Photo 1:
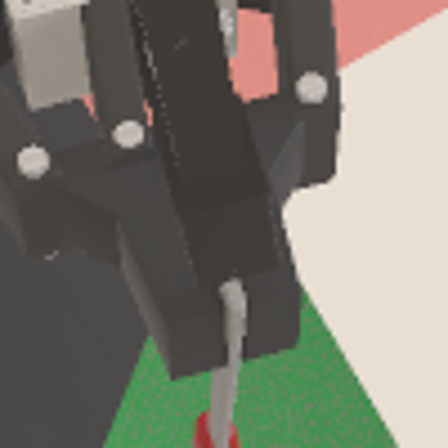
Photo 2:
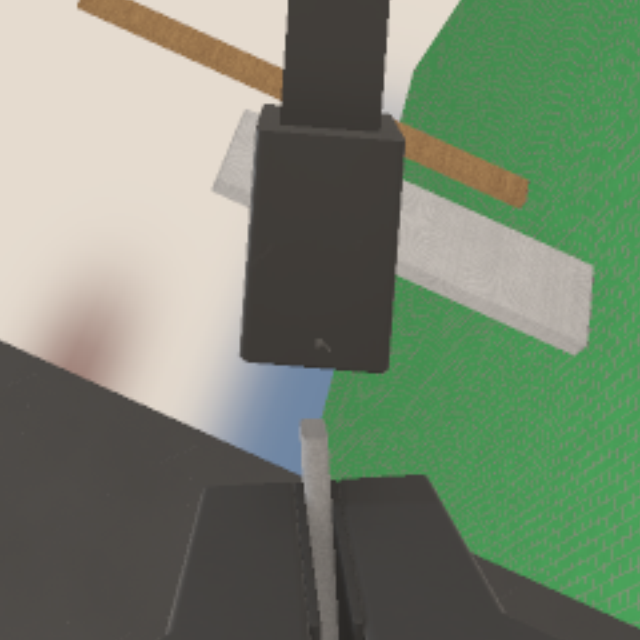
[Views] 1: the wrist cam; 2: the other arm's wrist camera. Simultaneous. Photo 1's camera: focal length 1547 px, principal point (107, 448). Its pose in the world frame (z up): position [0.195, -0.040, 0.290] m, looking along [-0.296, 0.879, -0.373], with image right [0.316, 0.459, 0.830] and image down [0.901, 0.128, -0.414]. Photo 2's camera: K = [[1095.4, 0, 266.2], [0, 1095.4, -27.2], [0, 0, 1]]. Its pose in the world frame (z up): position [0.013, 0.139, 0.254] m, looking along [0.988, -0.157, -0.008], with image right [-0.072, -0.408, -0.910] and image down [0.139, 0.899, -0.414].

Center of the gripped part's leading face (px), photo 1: (225, 229)
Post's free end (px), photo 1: (234, 289)
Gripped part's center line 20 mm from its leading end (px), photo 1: (207, 145)
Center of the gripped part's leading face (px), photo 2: (313, 334)
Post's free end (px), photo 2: (313, 428)
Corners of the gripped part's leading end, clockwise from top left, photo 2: (249, 299), (376, 310), (389, 375), (238, 363)
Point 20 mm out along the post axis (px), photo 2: (301, 200)
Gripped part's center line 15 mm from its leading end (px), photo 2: (325, 160)
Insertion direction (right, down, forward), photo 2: [0.05, 0.99, -0.14]
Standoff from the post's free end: 9.1 mm
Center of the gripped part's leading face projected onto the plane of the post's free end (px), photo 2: (318, 445)
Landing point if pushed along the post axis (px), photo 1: (223, 257)

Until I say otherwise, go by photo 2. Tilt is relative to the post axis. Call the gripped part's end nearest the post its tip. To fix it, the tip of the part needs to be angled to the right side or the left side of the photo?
It needs to be angled to the right side.

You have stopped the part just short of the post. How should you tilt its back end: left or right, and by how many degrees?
Left, 7°

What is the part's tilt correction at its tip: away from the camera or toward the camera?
The tip needs 8° toward the camera.

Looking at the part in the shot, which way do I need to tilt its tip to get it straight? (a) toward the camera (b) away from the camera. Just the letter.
a

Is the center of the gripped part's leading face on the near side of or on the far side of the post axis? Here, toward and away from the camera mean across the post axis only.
Near side

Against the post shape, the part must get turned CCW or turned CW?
CCW

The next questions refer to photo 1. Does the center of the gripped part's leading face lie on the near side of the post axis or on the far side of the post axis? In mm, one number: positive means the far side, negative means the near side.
4.8

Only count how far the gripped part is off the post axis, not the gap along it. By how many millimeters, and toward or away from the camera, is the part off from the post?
4.8 mm away from the camera.
